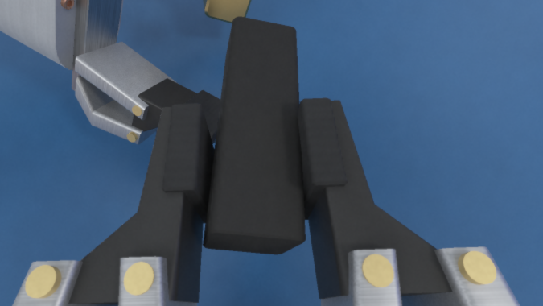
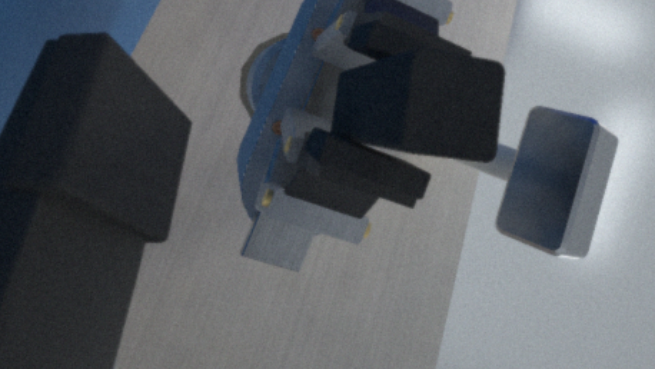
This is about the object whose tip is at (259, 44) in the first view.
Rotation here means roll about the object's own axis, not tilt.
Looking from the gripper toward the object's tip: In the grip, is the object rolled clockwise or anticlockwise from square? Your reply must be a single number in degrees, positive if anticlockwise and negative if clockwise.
-13

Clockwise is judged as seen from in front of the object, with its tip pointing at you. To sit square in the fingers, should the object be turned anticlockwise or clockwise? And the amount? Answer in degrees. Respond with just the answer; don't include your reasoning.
13° clockwise
